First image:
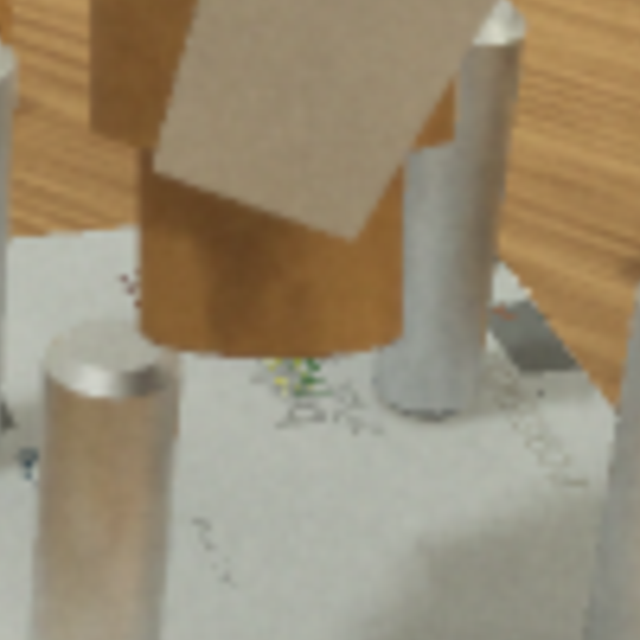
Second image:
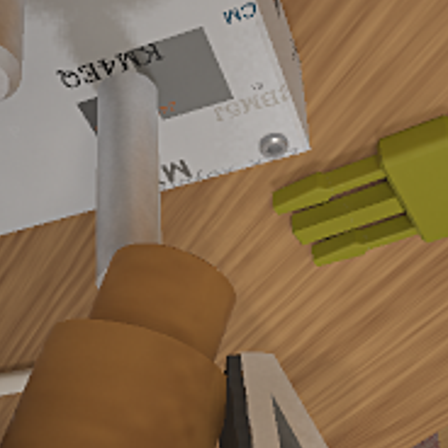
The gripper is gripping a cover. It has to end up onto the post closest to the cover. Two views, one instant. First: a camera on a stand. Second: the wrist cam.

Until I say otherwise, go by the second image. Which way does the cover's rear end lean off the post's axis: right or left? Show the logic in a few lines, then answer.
Leading end at [173, 280]
20 mm back along its center line: [124, 405]
If it were straight, that would be at [178, 408]
The difference has a component of 53.6 px left
At about 7.62 px/mm, that's 53.6 / 7.62 = 7.0 mm
Its rear end leans asin(7.0 / 20) = 20° that way, so its leading end points right
=> Left
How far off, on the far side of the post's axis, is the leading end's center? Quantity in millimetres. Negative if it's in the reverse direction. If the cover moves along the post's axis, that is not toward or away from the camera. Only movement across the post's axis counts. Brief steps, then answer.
The second image: leading end at [173, 280], post at [129, 290]
The first image: leading end at [269, 334], post at [114, 344]
Let g be the gap along the axis, d the offset away from the second image's camera, and s the offset to the right in the second image
s ≈ 6.4 mm
In the second image it looks -1.3 mm out along the axis: 0.83 g + 0.55 d - 0.01 s = -1.3
In the first image it looks 10.6 mm across the axis (right is positive): -1.0 d - 0.04 s = 10.6
Solving: g = 5.7 mm, d = -10.9 mm
=> -10.9
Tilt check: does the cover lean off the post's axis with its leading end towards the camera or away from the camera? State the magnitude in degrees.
Towards, 5°
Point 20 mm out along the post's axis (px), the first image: [130, 96]
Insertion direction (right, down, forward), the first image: [-0.07, 0.87, 0.48]
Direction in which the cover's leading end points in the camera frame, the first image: [0.00, 0.99, 0.14]
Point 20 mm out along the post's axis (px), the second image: [131, 408]
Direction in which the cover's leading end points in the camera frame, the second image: [0.35, -0.88, 0.31]
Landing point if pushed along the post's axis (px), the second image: [172, 246]
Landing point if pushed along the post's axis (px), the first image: [263, 405]
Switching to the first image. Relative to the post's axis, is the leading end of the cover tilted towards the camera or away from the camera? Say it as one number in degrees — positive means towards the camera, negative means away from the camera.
21
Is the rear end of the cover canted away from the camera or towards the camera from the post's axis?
Away
